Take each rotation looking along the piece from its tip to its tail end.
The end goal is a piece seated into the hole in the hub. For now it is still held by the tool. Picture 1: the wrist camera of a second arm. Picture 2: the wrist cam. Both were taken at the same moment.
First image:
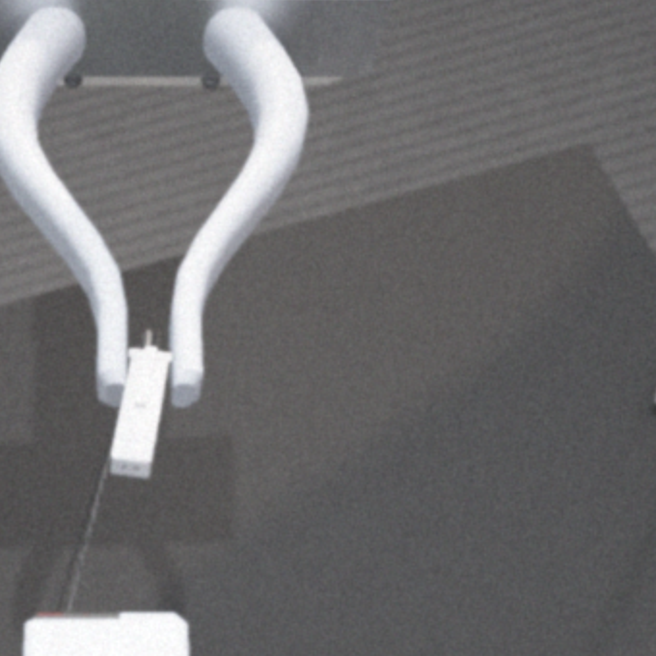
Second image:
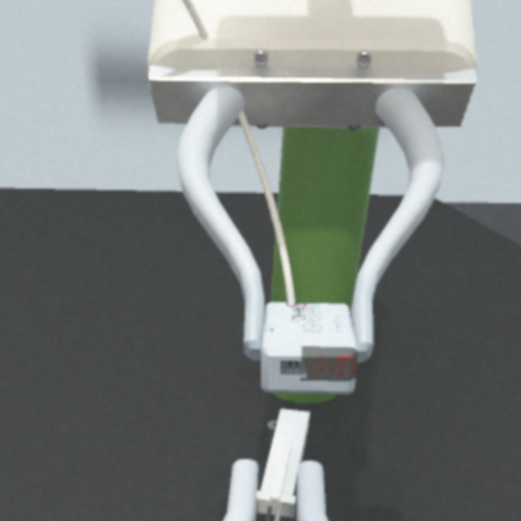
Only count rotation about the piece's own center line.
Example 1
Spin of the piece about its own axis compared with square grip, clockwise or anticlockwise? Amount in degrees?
Clockwise, 1 degree
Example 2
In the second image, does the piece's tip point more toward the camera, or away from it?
Away
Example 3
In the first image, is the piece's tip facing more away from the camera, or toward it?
Toward
